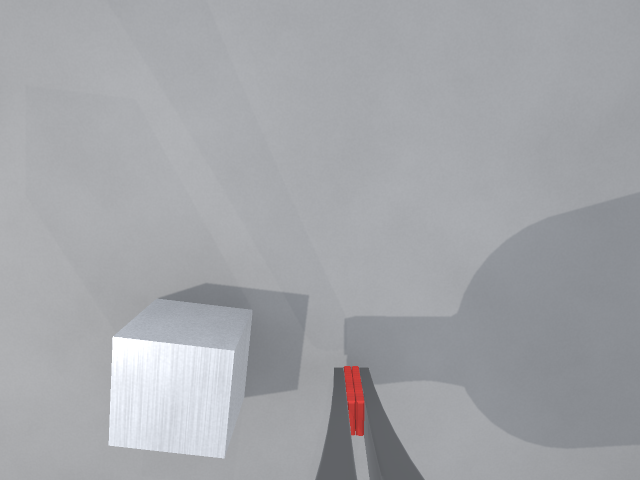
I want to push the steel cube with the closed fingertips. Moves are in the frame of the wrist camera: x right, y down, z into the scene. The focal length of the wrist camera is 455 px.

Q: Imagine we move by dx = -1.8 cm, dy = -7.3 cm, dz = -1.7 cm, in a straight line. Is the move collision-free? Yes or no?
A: Yes

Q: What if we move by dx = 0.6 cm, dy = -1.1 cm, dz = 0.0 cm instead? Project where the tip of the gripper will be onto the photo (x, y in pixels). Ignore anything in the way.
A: [369, 349]
